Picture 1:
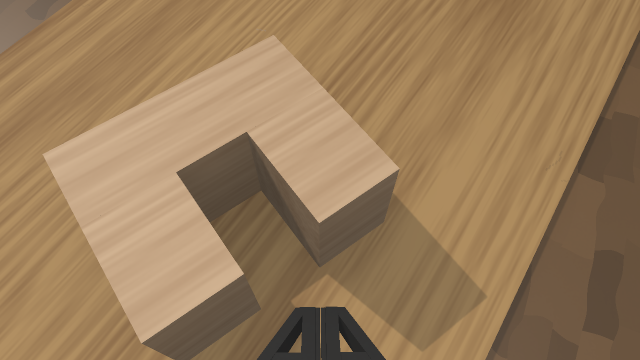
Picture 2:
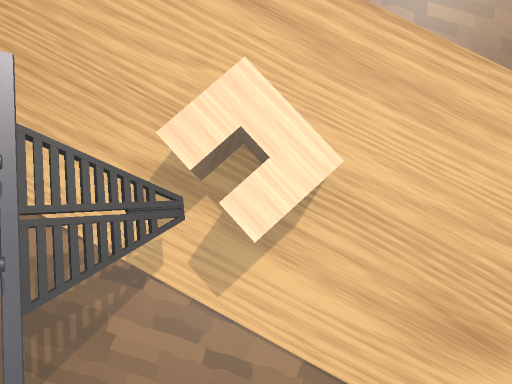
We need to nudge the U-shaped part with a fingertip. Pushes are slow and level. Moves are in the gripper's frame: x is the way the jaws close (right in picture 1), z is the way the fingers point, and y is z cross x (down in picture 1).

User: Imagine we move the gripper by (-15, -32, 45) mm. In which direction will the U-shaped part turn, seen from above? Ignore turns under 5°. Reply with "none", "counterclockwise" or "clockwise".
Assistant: counterclockwise
